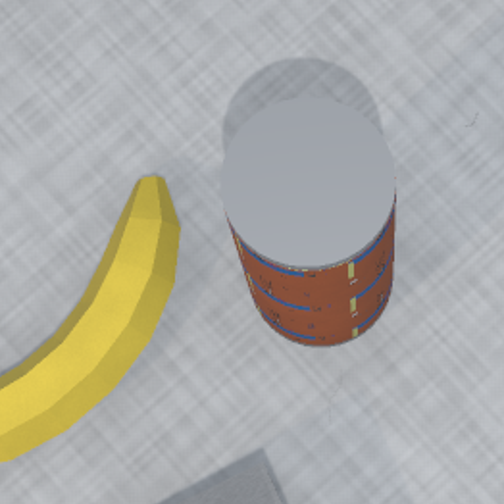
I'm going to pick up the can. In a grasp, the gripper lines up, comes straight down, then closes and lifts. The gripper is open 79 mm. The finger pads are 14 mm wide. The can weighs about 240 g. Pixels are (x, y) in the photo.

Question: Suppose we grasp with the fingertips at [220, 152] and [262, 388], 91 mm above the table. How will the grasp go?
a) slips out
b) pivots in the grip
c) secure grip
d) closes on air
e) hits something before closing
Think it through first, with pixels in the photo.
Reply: Way in: clear.
The fingers overlap it by 43 mm from their tips.
They meet a corner or a slope.
That's too steep for friction to hold.
Answer: a
